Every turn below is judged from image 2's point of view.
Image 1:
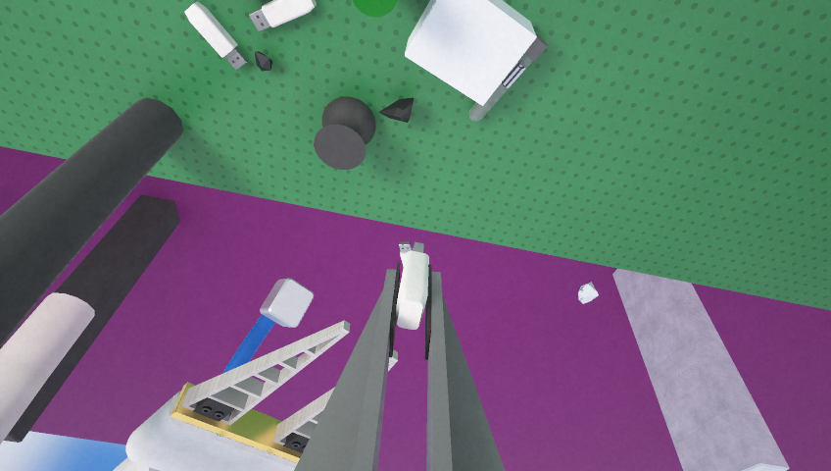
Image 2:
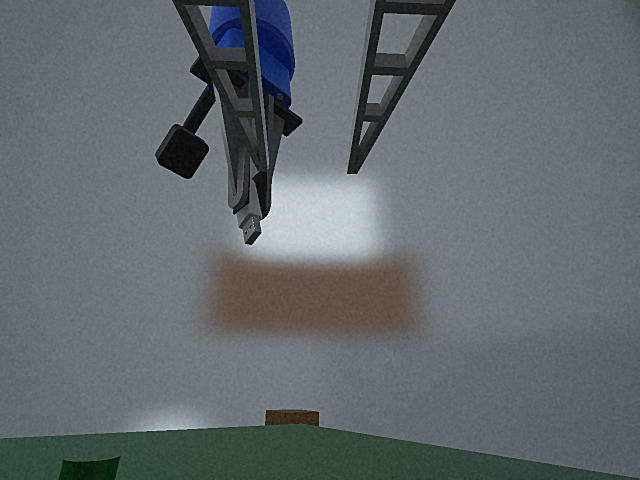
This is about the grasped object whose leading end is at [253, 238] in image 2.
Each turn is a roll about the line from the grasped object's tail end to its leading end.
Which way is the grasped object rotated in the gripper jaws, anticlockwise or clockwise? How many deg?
Anticlockwise, 7°
